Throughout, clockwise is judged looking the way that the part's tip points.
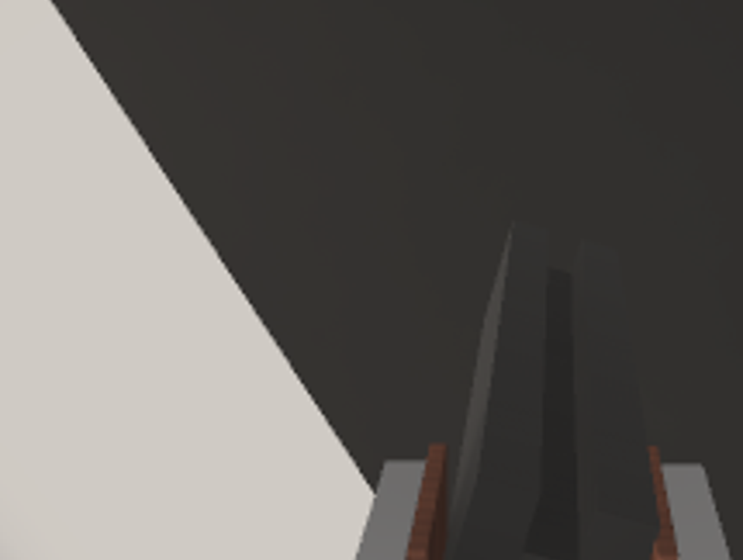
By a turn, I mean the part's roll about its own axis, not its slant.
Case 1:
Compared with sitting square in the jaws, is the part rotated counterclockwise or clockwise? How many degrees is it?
16° clockwise
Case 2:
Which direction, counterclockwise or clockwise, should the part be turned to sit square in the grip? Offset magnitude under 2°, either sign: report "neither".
Counterclockwise
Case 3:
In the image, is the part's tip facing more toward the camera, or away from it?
Away
